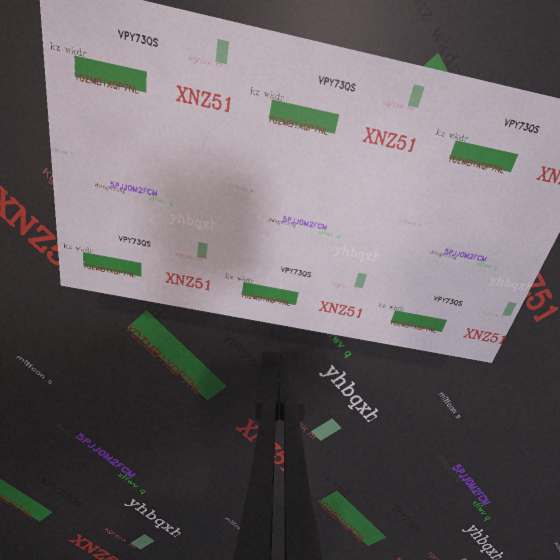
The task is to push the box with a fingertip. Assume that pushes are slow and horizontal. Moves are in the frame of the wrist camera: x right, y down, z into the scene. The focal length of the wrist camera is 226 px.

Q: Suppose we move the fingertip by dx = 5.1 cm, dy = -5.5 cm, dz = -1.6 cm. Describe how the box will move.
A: It slides, and turns counterclockwise by about 30° (seen from above).

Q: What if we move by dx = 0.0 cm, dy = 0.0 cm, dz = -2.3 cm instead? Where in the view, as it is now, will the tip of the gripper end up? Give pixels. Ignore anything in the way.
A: (280, 380)

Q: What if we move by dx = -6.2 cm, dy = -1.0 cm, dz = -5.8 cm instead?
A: (14, 402)

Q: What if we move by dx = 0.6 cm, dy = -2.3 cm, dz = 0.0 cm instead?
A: (293, 312)
